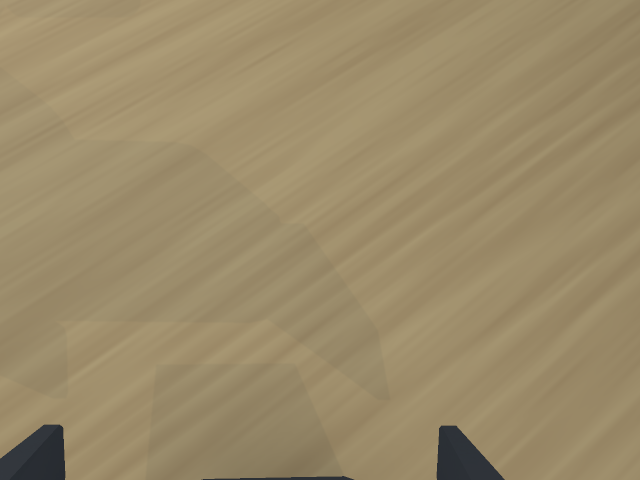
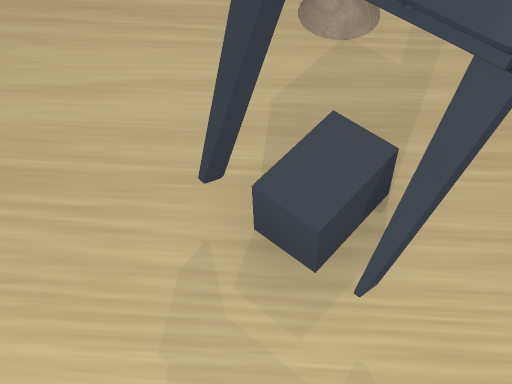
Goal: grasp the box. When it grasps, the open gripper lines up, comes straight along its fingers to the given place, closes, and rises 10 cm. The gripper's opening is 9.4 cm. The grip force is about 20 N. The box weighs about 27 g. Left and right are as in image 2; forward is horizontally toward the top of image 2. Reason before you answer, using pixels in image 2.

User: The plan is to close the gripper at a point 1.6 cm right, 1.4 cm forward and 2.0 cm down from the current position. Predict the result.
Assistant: Open fingertips: (246, 182) and (386, 282)
Their height above the table: 1.1 cm
Way in: clear.
The fingers overlap it by 3.7 cm from their tips.
Width at the pads: 4.1 cm
Once gripped, the pads press on it head-on.
Weight: about 27 g
Center of mass: (324, 189)
The pads can hold that.
Answer: It's held firmly, and lifts cleanly.
